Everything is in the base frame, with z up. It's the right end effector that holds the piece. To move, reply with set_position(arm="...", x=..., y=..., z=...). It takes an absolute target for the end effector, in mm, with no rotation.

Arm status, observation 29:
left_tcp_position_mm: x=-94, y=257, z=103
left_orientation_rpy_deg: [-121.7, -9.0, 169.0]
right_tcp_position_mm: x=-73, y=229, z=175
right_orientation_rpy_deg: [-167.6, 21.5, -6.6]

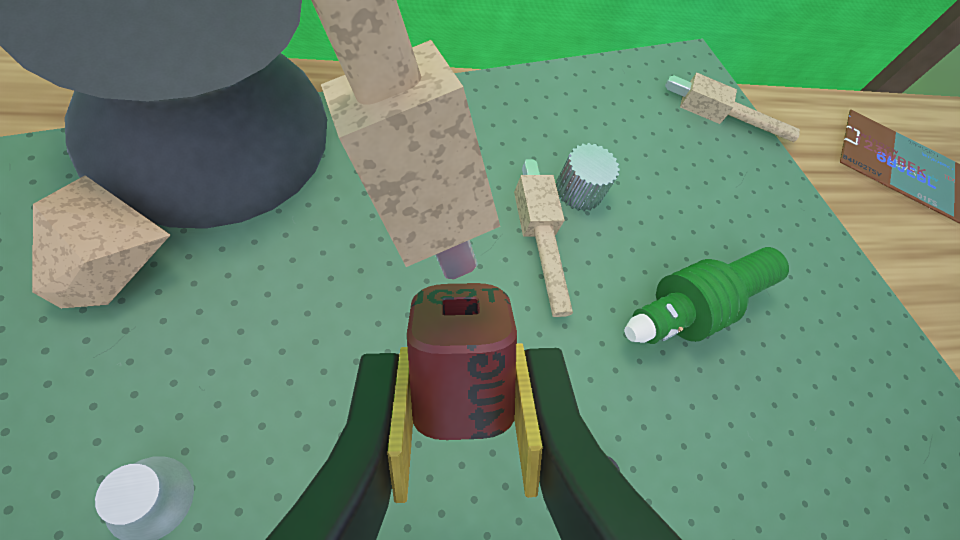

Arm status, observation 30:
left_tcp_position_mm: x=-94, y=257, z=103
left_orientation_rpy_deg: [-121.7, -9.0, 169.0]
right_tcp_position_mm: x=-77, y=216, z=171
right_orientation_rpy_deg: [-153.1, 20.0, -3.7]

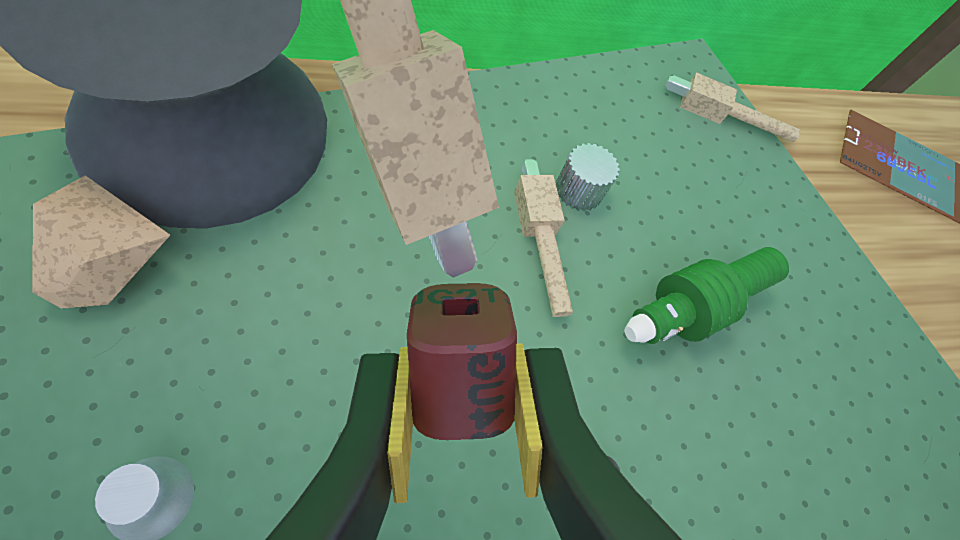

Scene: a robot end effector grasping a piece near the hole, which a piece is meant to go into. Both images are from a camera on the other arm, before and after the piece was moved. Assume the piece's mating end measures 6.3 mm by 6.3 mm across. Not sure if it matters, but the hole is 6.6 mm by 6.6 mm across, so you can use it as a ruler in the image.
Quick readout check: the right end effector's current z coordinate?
171
